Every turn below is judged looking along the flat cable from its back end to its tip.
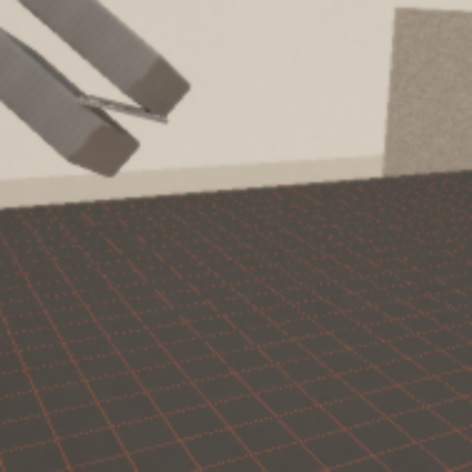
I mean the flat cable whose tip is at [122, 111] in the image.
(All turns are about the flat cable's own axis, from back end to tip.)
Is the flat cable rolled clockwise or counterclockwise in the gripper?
clockwise
